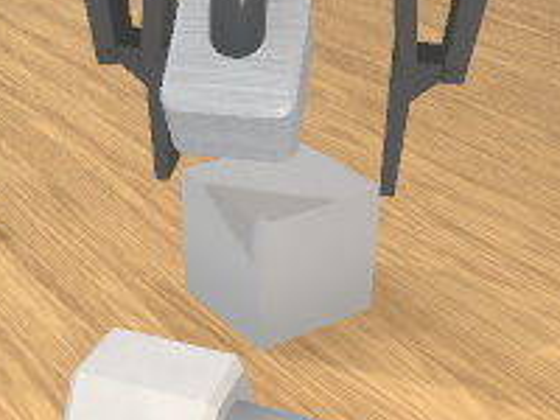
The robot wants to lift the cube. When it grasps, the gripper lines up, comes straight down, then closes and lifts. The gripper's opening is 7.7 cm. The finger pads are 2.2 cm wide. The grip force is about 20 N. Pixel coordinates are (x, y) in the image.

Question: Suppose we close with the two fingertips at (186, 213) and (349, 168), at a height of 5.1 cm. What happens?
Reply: It's held firmly, and lifts cleanly.
